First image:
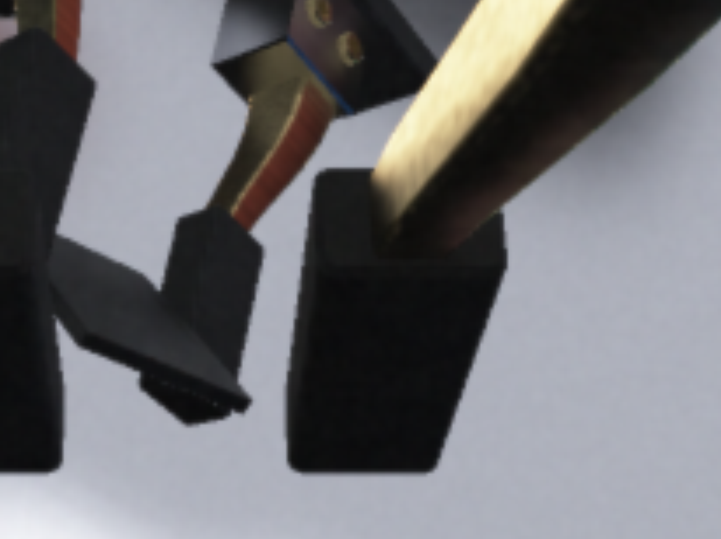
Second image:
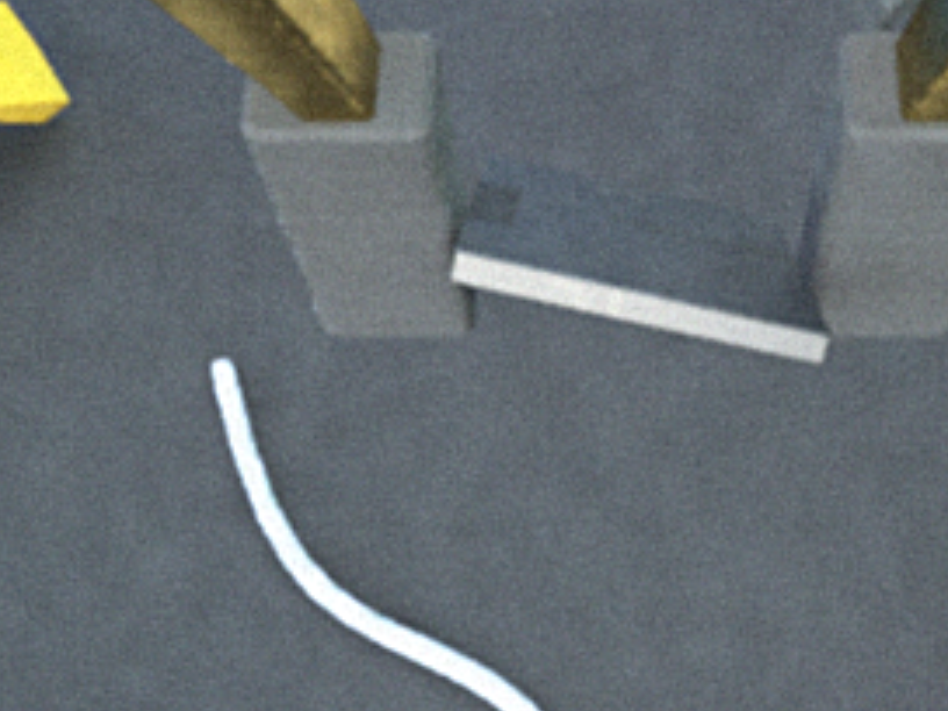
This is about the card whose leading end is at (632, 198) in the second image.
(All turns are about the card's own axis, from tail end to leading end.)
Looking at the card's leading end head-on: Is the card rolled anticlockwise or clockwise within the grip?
anticlockwise
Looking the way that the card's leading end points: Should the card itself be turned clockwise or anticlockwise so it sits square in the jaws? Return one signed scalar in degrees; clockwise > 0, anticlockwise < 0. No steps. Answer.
-14
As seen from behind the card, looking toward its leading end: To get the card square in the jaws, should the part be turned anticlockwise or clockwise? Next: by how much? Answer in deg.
14° anticlockwise
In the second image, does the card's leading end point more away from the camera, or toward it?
away
